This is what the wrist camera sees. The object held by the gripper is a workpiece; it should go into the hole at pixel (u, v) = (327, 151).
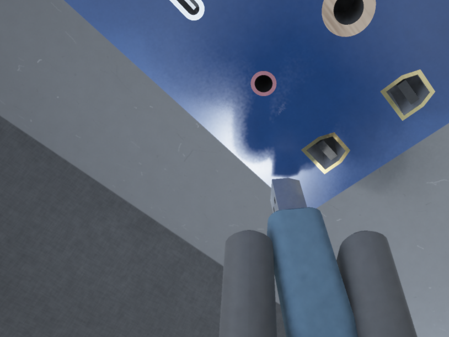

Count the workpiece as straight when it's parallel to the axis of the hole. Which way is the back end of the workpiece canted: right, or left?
It's canted right.

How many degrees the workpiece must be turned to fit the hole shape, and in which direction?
44° counterclockwise

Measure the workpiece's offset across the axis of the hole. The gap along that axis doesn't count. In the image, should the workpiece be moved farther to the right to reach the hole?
Yes

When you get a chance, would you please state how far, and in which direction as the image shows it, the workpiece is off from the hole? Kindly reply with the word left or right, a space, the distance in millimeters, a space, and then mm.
left 12.3 mm

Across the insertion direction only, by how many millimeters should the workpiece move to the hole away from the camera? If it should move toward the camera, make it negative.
-5.6 mm

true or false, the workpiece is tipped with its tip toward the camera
true

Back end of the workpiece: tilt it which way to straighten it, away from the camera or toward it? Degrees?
Toward the camera, 11°

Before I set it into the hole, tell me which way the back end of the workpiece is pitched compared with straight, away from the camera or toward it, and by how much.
Away from the camera by 11°
